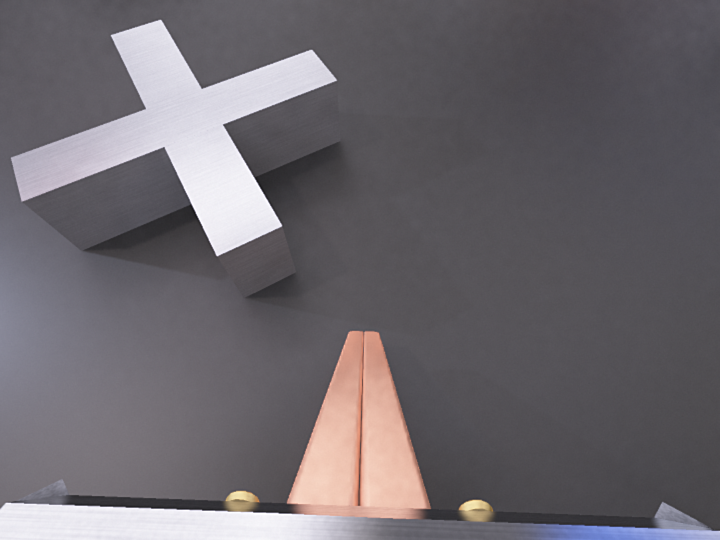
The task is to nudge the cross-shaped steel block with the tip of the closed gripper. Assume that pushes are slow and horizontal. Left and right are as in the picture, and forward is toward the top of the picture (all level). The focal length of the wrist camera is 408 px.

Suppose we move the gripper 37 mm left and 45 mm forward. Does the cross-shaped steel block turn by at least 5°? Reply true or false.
false

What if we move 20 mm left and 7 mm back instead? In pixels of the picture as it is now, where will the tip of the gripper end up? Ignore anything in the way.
[301, 357]

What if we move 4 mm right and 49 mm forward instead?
[374, 212]

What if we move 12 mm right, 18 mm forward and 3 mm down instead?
[399, 288]
